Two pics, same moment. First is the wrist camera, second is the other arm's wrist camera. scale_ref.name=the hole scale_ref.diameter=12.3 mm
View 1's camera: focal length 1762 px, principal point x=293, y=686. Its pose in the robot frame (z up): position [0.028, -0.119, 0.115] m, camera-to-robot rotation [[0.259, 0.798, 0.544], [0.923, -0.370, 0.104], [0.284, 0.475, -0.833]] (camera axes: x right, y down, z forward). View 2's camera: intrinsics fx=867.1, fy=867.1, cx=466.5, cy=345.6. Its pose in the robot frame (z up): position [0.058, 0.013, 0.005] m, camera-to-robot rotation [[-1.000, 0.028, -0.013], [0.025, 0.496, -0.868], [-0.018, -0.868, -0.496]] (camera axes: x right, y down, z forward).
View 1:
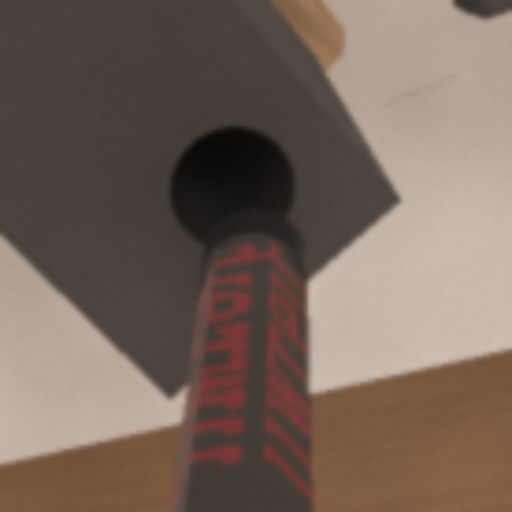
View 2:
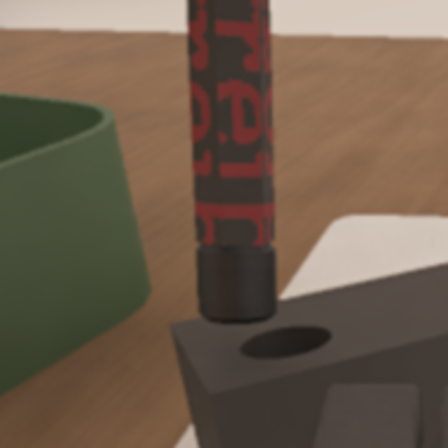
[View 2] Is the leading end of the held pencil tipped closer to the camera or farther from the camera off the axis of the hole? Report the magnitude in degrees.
closer, 6°
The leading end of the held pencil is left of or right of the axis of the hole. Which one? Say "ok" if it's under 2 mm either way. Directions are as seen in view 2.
left
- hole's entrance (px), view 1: x=232, y=189
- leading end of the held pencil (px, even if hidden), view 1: x=255, y=257
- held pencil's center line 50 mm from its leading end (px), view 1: x=242, y=469
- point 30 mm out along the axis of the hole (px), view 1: x=282, y=317
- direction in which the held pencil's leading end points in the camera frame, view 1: [0.00, -0.51, 0.86]
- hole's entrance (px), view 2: x=286, y=341
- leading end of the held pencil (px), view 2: x=238, y=318
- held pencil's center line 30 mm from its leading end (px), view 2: x=231, y=81
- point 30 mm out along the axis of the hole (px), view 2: x=245, y=112
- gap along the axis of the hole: 3.9 mm
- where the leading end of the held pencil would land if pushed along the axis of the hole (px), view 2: x=244, y=345
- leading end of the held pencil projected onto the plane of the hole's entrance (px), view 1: x=249, y=242
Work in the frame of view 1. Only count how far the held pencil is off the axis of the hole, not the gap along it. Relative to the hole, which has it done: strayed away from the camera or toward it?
away
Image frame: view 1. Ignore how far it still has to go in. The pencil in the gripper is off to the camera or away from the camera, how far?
Away from the camera, 5.7 mm.
